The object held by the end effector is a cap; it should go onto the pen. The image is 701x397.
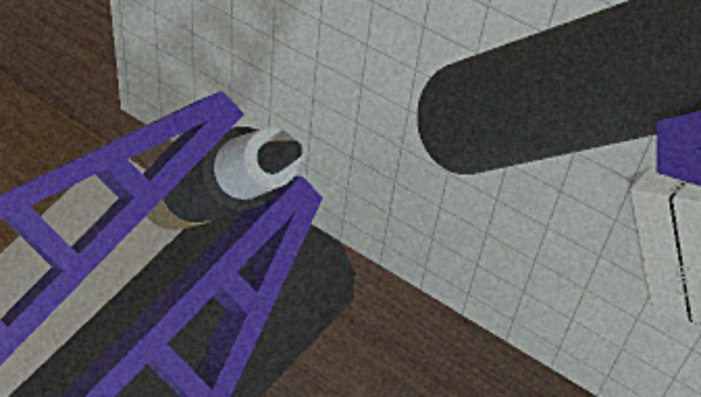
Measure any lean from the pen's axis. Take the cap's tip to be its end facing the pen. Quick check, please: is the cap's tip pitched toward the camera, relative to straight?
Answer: Yes

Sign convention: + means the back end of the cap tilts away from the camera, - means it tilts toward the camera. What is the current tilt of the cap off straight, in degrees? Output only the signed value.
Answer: +5.6

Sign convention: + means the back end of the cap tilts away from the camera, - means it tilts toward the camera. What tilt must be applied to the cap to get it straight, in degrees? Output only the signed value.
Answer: -5.6

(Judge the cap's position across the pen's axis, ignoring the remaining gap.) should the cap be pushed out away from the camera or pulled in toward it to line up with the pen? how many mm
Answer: pulled in toward the camera, 10 mm

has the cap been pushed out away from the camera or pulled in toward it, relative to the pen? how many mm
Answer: pushed out away from the camera, 10 mm

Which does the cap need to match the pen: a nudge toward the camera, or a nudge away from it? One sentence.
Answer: It needs a nudge toward the camera.
